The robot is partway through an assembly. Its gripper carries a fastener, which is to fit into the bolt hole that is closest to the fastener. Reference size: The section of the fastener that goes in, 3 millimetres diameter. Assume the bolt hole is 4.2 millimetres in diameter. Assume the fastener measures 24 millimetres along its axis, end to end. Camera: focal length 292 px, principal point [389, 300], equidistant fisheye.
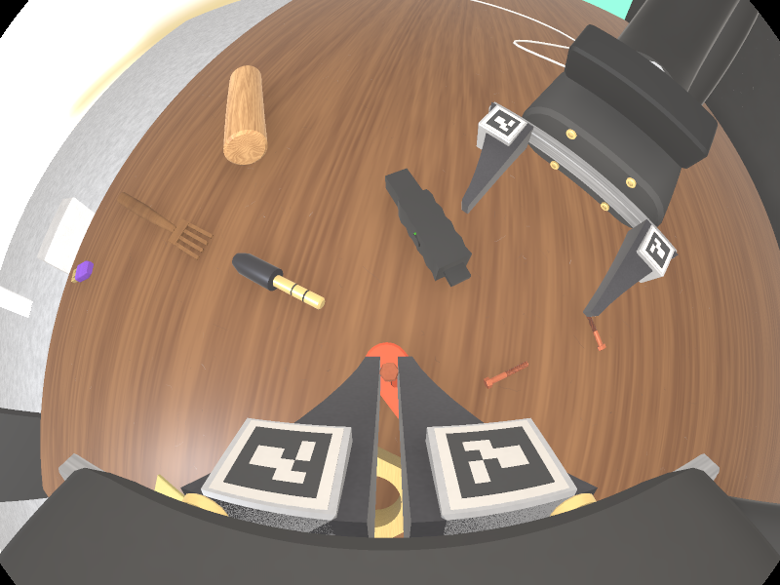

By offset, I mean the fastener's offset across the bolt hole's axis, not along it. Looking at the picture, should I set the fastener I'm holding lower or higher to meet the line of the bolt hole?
lower

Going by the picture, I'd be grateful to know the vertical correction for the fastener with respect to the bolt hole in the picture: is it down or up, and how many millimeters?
Down, 1 mm

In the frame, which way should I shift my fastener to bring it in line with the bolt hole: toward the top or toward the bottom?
bottom

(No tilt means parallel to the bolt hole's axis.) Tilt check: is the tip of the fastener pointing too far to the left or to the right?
left

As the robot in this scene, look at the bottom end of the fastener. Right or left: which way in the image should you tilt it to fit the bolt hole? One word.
right

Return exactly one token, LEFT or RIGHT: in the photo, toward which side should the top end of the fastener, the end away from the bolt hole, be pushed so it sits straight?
LEFT

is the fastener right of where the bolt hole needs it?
no

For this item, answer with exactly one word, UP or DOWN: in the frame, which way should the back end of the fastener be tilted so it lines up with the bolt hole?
DOWN

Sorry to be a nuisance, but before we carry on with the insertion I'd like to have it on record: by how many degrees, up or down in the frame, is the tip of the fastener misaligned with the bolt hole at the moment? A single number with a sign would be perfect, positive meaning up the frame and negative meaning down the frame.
-2°
